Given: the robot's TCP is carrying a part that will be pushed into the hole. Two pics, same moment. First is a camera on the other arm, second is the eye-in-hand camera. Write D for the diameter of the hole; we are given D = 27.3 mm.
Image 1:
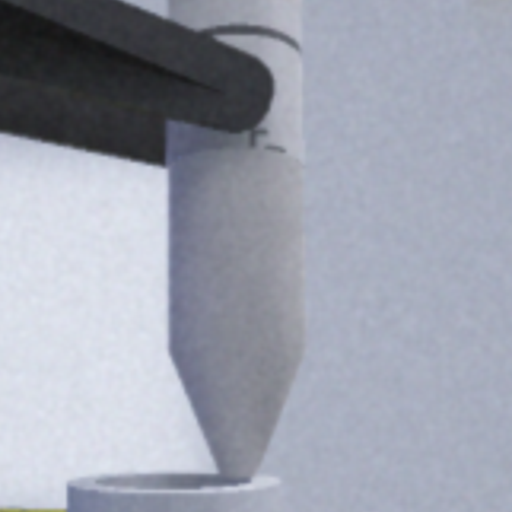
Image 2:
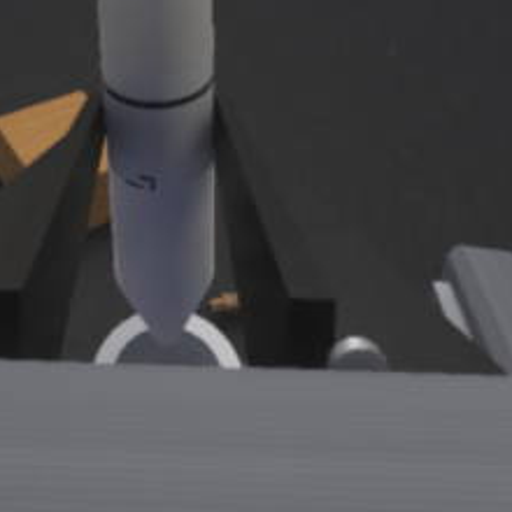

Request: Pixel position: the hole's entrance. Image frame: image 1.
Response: (173, 480)

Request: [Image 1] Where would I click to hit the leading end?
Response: (238, 477)

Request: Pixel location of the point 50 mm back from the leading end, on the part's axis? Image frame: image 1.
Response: (235, 198)

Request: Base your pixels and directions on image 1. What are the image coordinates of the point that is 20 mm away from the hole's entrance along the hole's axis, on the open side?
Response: (172, 365)

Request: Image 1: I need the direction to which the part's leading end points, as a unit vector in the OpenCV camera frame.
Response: [0.00, 0.99, -0.11]

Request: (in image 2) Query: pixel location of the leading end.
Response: (166, 334)

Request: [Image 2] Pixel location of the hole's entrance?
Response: (167, 381)

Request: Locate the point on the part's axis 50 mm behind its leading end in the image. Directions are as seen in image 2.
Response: (161, 170)

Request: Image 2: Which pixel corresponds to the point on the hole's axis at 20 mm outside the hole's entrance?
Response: (169, 316)

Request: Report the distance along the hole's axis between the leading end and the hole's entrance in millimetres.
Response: 0.3 mm

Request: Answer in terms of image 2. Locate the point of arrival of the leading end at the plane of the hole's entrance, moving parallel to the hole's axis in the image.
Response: (166, 334)

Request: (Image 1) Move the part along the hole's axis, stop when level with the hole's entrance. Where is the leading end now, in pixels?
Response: (238, 479)

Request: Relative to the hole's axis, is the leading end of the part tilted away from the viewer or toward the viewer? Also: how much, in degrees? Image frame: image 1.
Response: Toward, 3 degrees

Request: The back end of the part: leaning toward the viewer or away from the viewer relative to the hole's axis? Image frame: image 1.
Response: Away

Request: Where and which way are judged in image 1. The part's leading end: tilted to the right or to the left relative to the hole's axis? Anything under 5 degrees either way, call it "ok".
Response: ok

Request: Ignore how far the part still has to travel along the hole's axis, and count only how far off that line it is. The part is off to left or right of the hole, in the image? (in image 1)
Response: Right

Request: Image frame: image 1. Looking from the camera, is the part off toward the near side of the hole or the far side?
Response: Far side

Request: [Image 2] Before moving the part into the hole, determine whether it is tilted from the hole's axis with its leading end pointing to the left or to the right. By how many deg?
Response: Right, 3 degrees

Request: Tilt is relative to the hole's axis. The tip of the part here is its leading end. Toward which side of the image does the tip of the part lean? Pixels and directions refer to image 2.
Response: Right
